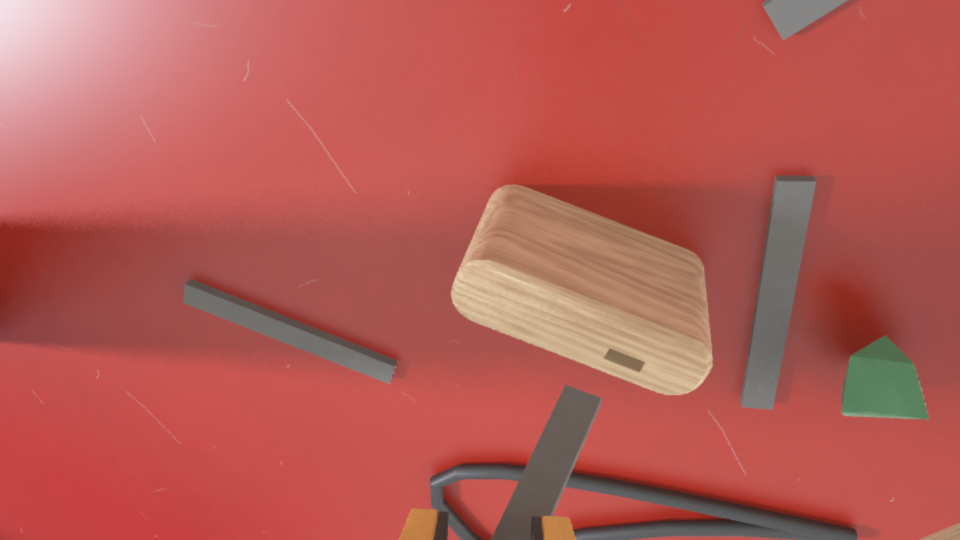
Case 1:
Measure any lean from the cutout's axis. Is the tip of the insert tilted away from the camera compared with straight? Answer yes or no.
no
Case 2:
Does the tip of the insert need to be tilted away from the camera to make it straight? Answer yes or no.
yes
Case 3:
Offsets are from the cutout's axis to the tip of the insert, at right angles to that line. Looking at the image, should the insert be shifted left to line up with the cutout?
No
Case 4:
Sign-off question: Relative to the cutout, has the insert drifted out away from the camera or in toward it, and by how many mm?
Out away from the camera, 5 mm
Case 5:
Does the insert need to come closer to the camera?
Yes.
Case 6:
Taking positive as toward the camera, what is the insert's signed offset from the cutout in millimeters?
-5 mm
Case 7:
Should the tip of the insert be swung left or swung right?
It should be swung left.
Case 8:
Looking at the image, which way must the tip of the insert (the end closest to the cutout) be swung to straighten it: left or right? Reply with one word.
left
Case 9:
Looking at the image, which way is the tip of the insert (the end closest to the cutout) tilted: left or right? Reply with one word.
right
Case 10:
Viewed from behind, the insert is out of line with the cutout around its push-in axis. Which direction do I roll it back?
Clockwise
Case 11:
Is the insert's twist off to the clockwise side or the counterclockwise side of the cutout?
counterclockwise
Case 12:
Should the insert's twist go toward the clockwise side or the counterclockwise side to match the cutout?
clockwise
